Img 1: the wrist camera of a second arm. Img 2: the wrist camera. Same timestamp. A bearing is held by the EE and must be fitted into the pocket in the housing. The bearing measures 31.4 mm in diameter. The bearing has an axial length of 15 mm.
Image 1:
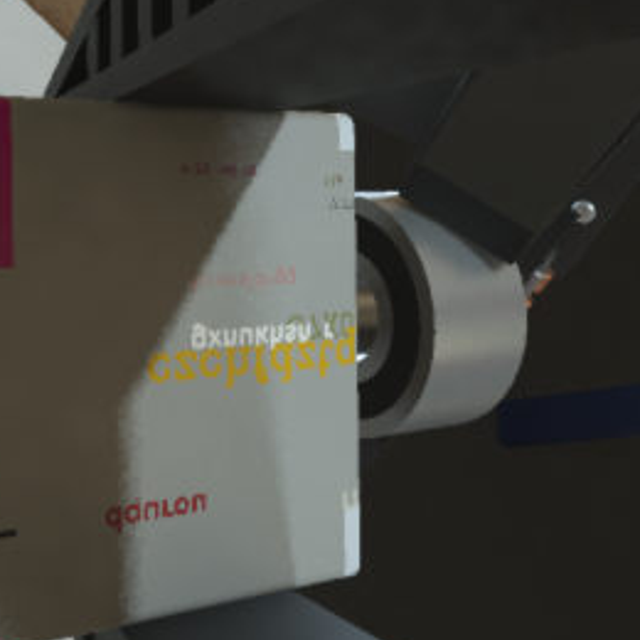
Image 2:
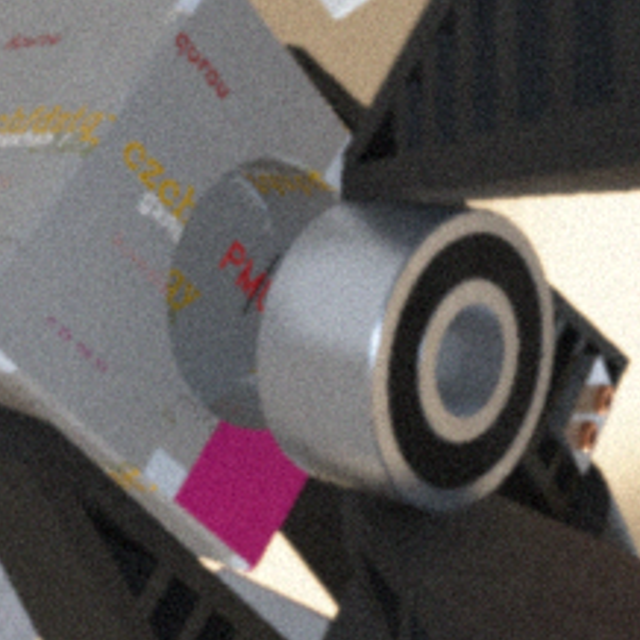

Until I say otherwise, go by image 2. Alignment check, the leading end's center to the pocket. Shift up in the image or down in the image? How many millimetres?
3.9 mm up
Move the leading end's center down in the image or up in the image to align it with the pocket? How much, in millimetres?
3.9 mm up
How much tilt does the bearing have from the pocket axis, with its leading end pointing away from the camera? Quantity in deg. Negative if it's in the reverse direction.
-1.3
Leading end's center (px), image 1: x=346, y=315
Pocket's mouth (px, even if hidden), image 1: x=248, y=345
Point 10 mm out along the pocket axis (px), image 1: x=310, y=340
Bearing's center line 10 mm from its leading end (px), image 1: x=405, y=309
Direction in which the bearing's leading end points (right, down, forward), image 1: [-0.89, 0.04, -0.45]
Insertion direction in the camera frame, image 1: [-0.87, 0.01, -0.49]
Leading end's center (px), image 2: x=360, y=338
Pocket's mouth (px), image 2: x=273, y=293
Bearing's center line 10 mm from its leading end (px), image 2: x=430, y=352
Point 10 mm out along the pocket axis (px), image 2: x=335, y=300
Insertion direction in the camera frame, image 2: [-0.75, -0.04, 0.66]
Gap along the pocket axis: 14.1 mm
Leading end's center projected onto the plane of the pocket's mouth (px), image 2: x=271, y=326
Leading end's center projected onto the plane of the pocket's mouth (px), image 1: x=258, y=321
